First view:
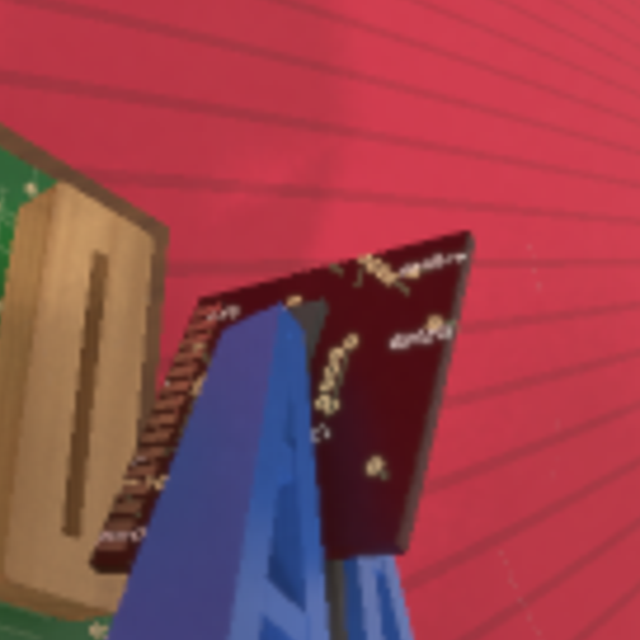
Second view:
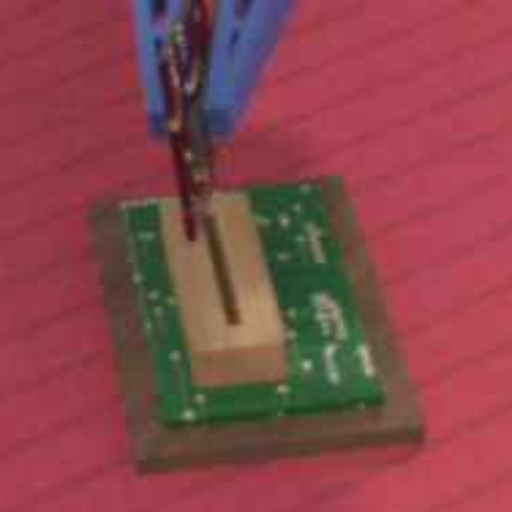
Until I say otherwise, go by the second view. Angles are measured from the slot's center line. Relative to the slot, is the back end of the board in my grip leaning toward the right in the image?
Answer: No
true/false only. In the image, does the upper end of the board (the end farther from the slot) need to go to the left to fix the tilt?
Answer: false
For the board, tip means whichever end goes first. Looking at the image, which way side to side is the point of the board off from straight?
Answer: Right
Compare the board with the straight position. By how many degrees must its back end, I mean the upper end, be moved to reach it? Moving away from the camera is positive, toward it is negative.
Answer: -6°
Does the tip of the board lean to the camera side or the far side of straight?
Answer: It leans to the camera side, by 6°.
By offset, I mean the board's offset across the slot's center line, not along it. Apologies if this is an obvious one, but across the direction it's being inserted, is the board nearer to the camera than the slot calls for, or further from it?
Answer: further
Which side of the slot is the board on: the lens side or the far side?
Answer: the far side
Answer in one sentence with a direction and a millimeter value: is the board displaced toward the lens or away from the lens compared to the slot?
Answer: It is displaced 7 mm away from the lens.
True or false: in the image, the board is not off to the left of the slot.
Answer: False
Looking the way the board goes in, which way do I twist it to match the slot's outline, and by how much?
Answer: Counterclockwise, 17°
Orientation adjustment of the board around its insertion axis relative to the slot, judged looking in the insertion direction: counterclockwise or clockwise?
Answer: counterclockwise
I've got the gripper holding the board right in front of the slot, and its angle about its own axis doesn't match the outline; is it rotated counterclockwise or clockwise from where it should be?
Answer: It's rotated 17° clockwise from where it should be.
